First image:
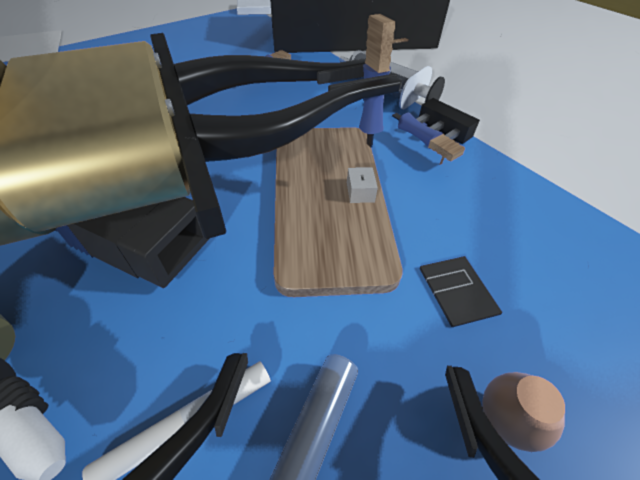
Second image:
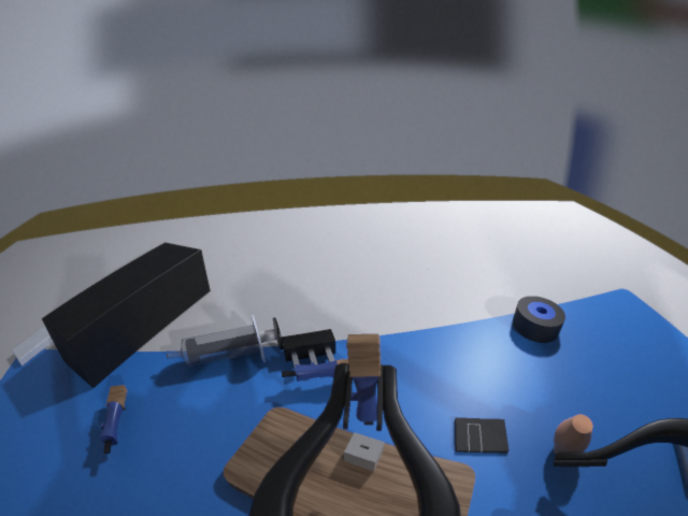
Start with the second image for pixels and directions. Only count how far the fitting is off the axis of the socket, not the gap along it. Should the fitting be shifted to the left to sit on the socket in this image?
Yes

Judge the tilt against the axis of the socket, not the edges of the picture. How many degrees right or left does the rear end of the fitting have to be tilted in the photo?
5° right.

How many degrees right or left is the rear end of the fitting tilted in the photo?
5° left.

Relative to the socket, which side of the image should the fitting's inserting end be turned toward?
Left
